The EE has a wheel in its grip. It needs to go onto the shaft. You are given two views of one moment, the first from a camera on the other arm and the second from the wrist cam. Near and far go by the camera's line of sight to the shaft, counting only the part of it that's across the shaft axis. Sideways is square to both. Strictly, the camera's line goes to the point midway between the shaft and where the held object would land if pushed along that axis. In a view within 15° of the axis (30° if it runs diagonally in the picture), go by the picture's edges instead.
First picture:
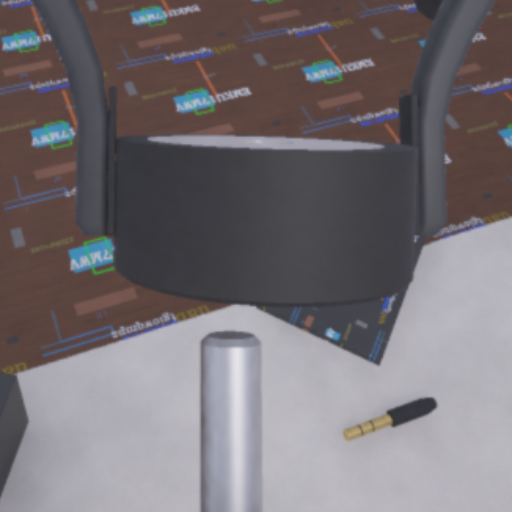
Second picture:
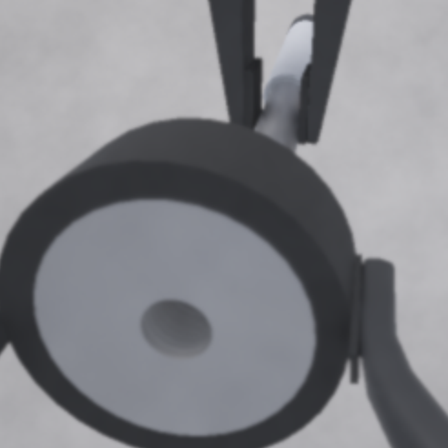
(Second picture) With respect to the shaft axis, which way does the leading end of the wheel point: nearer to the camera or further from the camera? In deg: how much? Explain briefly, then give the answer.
If it were straight, the wheel would be seen about 36° from end-on
It's seen about 31° from end-on
Its tail end leans 36 - 31 = 5° nearer to the camera, so its leading end points further from the camera
Final answer: Further, 5°
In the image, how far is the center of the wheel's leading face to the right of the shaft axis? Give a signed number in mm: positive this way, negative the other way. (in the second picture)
-3.4
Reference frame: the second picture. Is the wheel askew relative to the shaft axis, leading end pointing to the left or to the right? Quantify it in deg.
Right, 4°
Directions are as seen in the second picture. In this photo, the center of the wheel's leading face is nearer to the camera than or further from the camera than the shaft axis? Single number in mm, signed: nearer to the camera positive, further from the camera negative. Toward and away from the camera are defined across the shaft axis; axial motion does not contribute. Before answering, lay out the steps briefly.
The second picture: leading end at (212, 261), shaft at (253, 209)
The first picture: leading end at (260, 269), shaft at (230, 335)
Let g be the gap along the axis, d the offset away from the second picture's camera, and s the offset to the right in the second picture
s ≈ -3.4 mm
In the second picture it looks 10.2 mm out along the axis: 0.52 g + 0.86 d + 0.03 s = 10.2
In the first picture it looks 10.3 mm out along the axis: 0.98 g + 0.17 d + 0.04 s = 10.3
Solving: g = 9.6 mm, d = 6.2 mm
Final answer: -6.2
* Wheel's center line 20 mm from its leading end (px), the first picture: (264, 146)
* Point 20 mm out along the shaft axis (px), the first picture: (230, 205)
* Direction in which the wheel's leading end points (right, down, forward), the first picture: [-0.03, 1.00, 0.02]
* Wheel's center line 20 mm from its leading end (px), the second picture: (178, 327)
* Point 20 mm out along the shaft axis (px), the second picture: (231, 276)
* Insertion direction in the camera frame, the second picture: [0.00, -0.60, 0.80]
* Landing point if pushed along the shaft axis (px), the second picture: (224, 231)
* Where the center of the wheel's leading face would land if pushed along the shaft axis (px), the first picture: (260, 329)
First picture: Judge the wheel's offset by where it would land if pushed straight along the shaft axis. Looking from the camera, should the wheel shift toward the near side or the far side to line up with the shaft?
Near side
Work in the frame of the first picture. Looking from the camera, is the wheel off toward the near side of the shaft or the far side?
Far side
